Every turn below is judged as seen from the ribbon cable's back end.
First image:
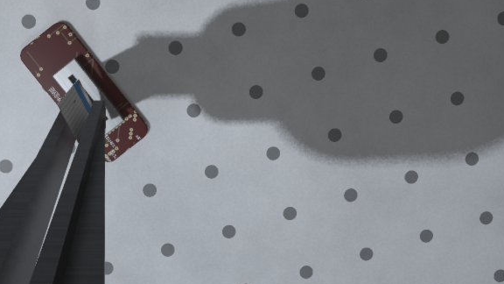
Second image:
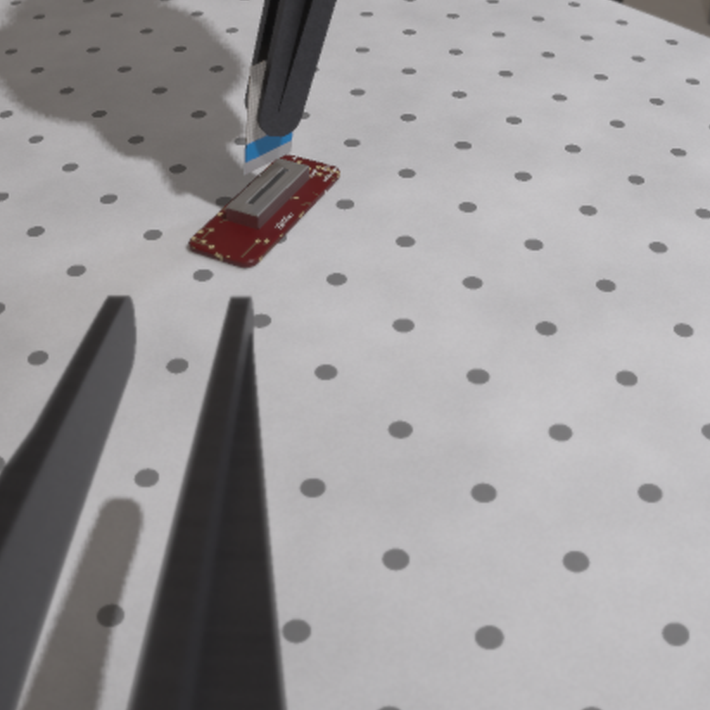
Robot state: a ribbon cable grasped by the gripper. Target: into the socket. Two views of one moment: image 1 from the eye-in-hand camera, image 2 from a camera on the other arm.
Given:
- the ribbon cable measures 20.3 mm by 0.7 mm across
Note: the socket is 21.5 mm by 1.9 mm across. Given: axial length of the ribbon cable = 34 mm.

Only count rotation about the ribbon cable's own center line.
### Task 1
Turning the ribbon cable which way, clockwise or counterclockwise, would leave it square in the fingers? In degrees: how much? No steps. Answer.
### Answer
Clockwise, 26°
